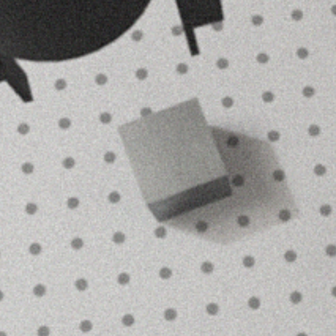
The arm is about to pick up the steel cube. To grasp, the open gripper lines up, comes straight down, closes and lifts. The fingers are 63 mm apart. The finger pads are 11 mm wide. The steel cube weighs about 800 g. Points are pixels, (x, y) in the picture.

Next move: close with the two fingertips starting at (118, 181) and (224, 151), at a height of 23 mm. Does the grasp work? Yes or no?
Yes
